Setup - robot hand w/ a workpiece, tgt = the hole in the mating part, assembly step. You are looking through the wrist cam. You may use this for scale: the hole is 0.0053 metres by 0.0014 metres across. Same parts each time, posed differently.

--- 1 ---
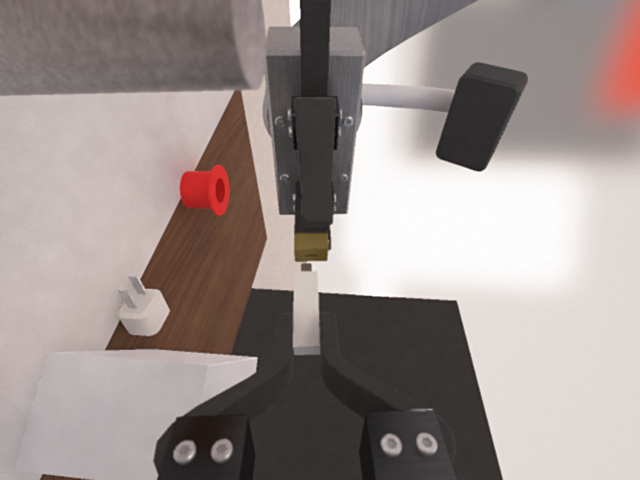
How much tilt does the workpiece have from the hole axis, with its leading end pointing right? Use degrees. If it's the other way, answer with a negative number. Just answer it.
0
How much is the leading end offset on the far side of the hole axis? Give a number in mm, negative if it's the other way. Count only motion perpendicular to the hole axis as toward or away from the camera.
+5.4

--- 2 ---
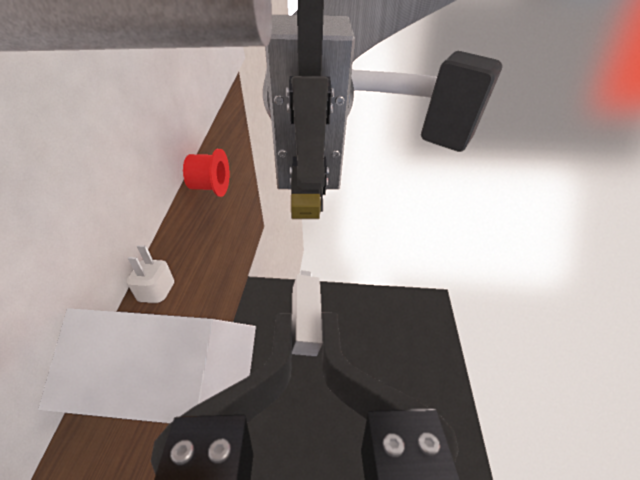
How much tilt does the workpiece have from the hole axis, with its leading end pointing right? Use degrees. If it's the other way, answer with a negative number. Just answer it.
0
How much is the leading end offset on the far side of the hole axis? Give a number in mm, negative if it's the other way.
+4.6

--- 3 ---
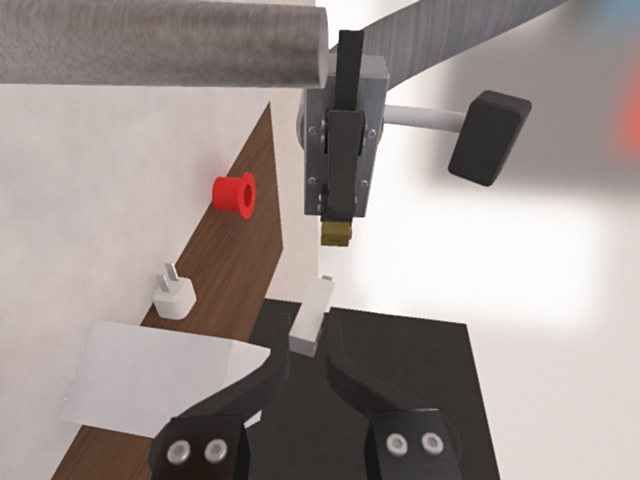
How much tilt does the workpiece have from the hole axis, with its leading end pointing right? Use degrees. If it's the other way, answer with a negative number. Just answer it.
+13
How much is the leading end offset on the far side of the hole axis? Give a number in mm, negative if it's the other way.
-1.5

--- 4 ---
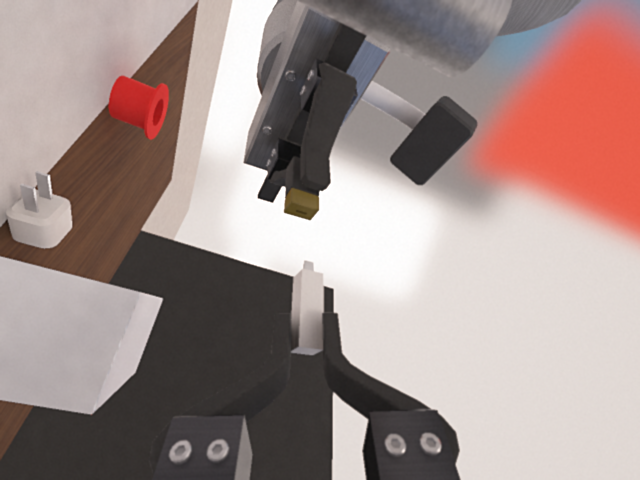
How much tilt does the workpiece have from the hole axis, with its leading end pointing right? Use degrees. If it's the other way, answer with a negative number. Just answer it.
0
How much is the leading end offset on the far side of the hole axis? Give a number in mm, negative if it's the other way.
+4.0

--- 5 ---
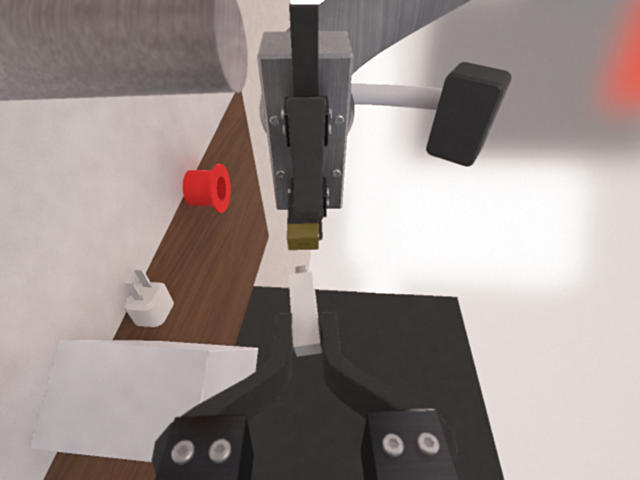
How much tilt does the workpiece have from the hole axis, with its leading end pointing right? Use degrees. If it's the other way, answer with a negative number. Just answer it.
-5
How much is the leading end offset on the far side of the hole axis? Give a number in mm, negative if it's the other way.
+1.3

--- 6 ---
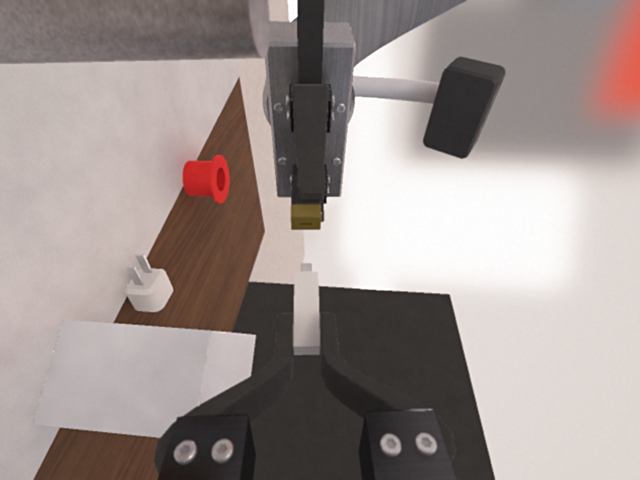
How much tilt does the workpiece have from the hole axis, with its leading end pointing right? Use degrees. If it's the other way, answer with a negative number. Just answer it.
0
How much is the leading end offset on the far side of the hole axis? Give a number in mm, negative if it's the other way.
0.0

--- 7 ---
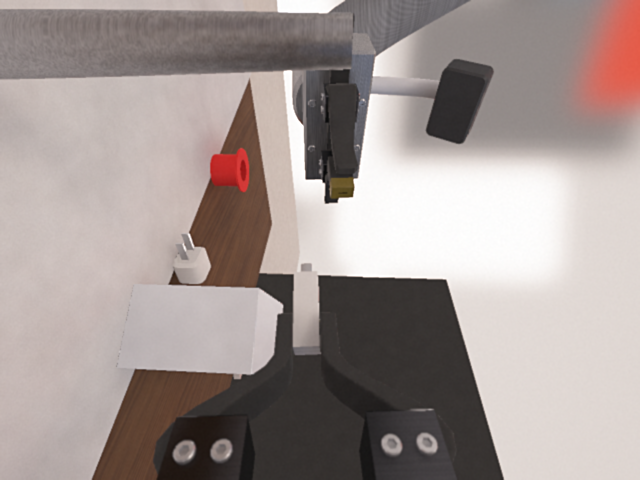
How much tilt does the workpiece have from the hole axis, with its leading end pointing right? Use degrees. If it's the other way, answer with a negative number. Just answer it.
+2
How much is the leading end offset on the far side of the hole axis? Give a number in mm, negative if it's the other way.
-23.5

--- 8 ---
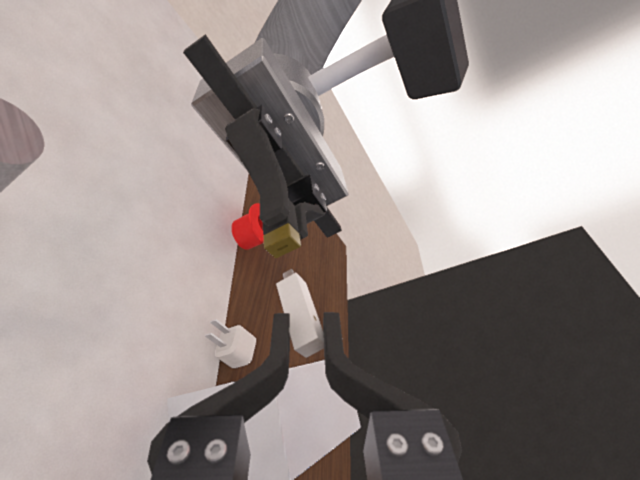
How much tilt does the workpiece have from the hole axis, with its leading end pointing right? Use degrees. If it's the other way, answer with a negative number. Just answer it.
-8
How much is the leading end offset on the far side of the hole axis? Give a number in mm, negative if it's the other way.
+1.6
